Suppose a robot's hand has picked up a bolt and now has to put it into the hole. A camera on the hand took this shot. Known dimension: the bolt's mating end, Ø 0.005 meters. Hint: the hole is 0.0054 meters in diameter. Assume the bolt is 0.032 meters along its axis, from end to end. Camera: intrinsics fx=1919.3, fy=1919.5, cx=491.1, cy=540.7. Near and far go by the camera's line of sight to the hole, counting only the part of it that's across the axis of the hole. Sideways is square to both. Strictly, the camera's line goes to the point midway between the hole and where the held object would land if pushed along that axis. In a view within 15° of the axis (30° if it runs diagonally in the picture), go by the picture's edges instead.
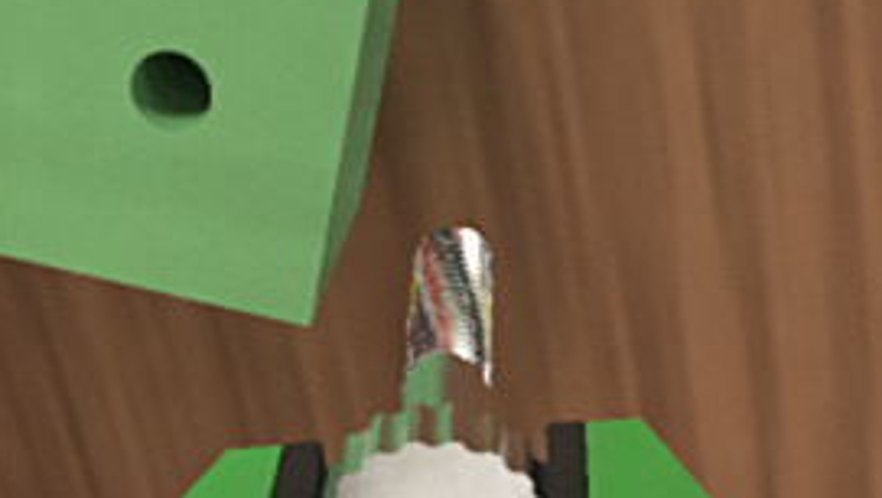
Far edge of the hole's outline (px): (156,126)
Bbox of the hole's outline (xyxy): [130, 50, 212, 131]
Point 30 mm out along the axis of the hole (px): (34,277)
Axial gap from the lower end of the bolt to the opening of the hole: 4.8 mm
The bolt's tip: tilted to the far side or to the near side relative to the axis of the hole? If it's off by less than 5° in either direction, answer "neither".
neither
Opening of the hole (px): (171,91)
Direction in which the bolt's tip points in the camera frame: [0.01, -0.57, 0.82]
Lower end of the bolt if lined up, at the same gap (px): (153,115)
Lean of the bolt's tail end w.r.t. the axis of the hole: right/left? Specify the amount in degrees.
Right, 6°
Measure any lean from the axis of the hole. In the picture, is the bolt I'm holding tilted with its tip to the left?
Yes
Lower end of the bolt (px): (453,259)
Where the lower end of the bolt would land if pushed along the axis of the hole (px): (461,231)
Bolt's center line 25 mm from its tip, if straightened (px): (402,444)
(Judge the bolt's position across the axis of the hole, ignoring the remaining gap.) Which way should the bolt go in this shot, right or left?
It should go left.
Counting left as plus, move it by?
20.8 mm
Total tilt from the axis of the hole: 6°
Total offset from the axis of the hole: 20.8 mm
